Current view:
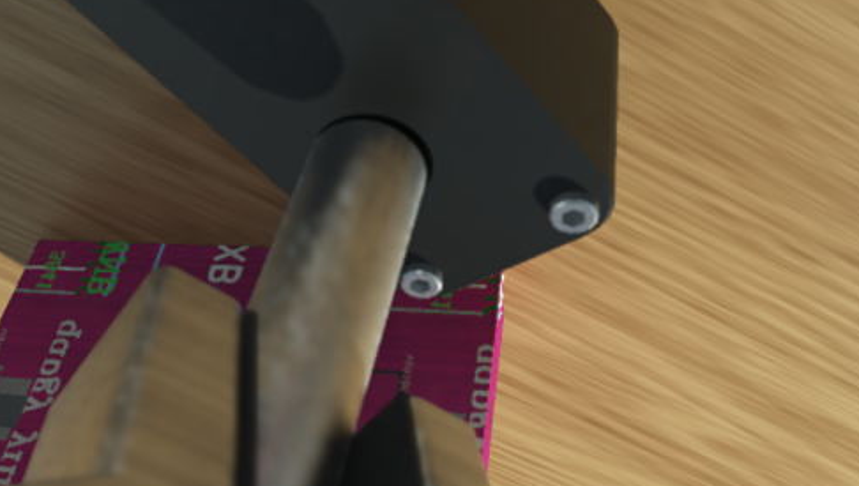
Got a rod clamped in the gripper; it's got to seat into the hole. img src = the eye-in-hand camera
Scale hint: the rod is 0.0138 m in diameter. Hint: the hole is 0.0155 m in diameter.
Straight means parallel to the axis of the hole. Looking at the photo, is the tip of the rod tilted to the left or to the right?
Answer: To the right.
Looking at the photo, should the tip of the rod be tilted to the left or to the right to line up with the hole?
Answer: To the left.
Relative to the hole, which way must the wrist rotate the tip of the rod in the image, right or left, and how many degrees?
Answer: Left, 4 degrees
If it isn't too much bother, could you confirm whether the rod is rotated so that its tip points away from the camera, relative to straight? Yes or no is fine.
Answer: Yes
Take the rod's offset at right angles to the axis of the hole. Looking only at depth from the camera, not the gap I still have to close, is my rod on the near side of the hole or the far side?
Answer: It's on the near side.
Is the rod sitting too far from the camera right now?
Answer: No
